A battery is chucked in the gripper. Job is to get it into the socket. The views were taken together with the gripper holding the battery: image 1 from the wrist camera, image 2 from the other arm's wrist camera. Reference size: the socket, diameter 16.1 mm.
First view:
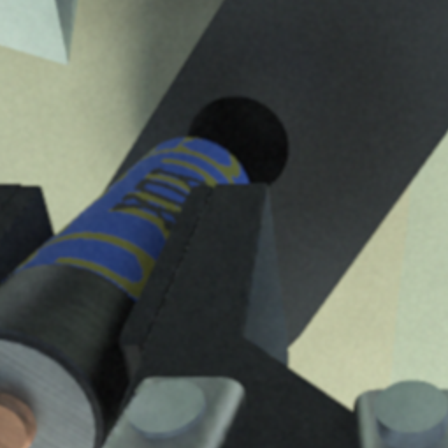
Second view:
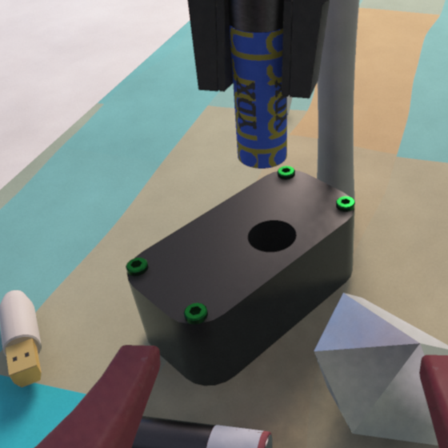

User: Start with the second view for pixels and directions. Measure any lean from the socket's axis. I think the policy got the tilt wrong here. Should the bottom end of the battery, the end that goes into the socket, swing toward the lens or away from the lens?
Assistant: away

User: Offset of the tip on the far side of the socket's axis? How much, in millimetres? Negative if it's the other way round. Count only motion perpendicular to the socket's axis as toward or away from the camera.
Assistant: -1.4

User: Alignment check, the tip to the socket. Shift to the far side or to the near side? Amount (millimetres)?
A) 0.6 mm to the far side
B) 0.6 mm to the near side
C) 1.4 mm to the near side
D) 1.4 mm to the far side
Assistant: D
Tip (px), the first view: (193, 192)
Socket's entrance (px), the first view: (238, 146)
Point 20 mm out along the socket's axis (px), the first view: (212, 179)
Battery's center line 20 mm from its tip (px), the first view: (141, 255)
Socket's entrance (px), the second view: (272, 235)
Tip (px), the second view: (262, 156)
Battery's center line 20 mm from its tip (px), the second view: (260, 92)
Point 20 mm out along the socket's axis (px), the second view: (267, 186)
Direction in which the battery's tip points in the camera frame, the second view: [-0.03, 0.78, 0.62]
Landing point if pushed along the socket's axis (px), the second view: (270, 238)
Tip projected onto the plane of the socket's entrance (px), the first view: (239, 136)

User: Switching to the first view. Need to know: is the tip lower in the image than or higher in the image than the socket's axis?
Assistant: Higher
